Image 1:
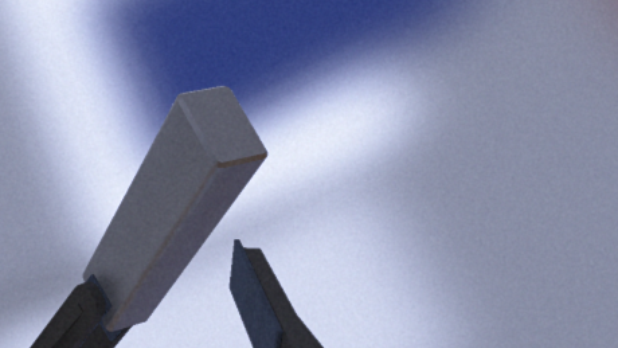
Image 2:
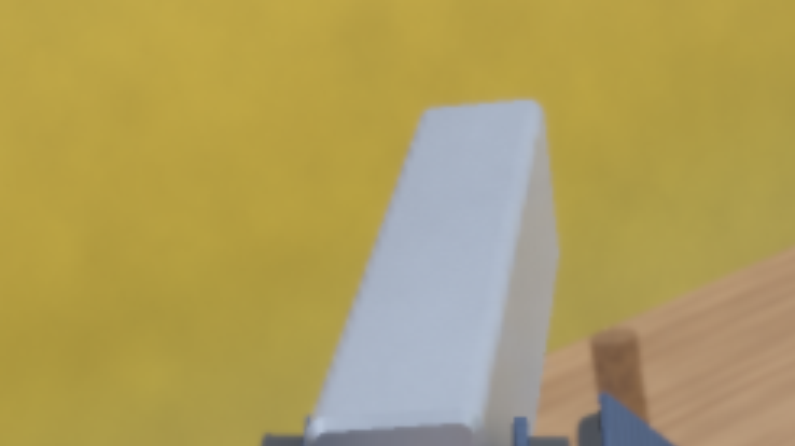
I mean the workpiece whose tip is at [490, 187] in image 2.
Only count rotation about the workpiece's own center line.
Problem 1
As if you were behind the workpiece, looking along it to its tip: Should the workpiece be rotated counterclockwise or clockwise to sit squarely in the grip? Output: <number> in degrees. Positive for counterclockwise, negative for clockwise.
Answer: -8

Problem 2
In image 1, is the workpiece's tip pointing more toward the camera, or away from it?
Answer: Toward

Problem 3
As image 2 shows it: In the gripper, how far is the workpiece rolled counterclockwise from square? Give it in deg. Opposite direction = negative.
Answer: +8

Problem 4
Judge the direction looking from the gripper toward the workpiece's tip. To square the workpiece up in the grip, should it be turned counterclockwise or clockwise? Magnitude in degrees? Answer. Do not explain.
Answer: Clockwise, 8°

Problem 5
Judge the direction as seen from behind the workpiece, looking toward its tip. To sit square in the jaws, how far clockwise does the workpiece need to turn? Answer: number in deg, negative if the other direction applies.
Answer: +8
